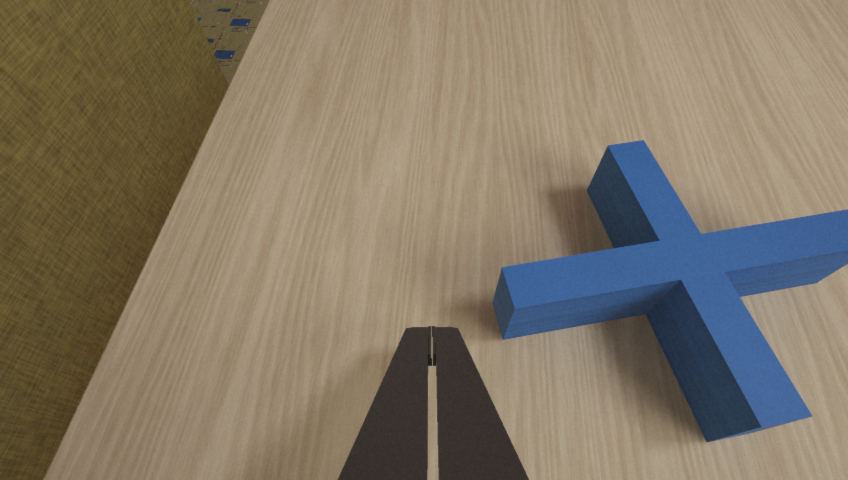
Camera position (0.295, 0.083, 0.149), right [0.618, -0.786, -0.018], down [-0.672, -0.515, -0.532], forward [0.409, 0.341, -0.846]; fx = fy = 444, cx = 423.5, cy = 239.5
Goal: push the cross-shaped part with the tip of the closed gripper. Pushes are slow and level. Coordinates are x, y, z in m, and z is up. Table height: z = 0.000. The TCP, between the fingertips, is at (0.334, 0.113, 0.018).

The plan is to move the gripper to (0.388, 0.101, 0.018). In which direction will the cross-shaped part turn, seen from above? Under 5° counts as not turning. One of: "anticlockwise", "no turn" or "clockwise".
clockwise
